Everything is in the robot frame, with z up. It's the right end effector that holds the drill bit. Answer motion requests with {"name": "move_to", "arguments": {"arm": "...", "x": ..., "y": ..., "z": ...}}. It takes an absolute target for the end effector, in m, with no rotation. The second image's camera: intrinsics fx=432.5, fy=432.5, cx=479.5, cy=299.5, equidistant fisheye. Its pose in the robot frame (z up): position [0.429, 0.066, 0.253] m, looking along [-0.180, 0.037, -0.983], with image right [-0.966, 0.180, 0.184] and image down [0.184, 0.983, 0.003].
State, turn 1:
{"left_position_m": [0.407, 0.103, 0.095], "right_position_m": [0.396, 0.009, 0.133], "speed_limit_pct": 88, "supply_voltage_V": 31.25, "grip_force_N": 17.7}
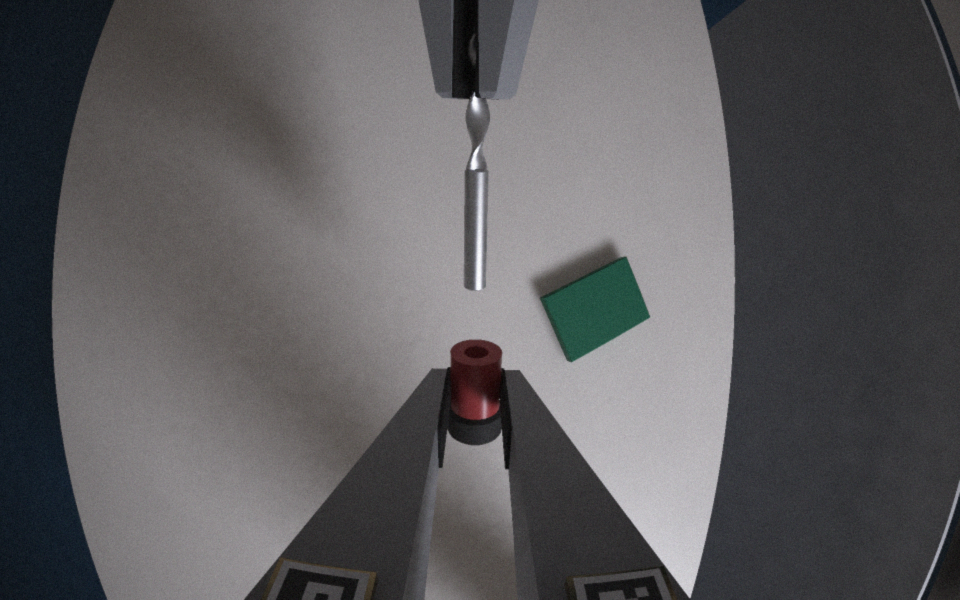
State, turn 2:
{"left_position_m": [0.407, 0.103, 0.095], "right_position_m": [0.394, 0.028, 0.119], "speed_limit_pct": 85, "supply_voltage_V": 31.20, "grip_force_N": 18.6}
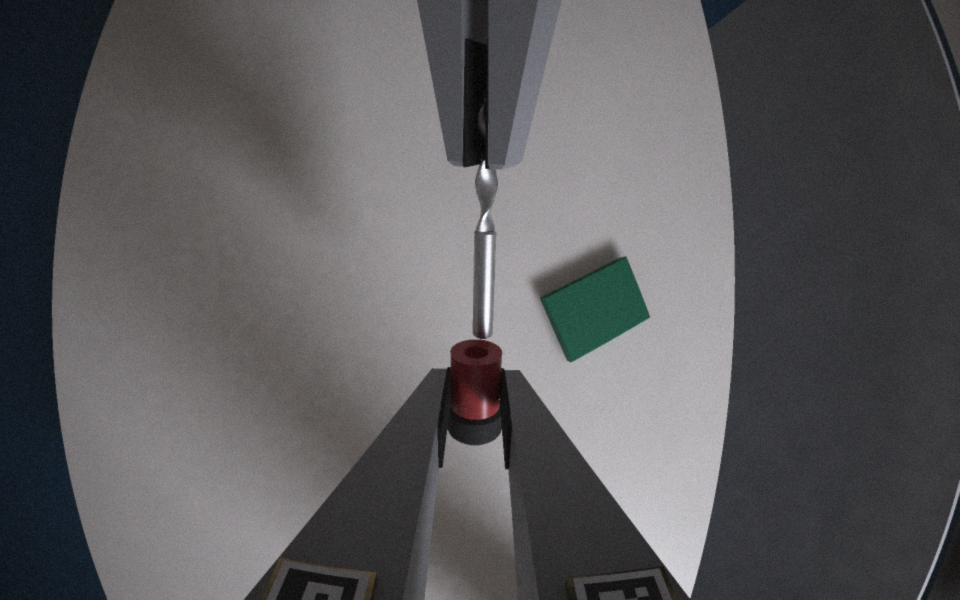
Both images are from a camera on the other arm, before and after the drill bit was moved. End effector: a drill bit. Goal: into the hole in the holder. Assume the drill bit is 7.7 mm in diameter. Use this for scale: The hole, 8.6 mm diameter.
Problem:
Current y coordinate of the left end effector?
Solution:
0.103 m
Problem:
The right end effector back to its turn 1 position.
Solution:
{"name": "move_to", "arguments": {"arm": "right", "x": 0.396, "y": 0.009, "z": 0.133}}
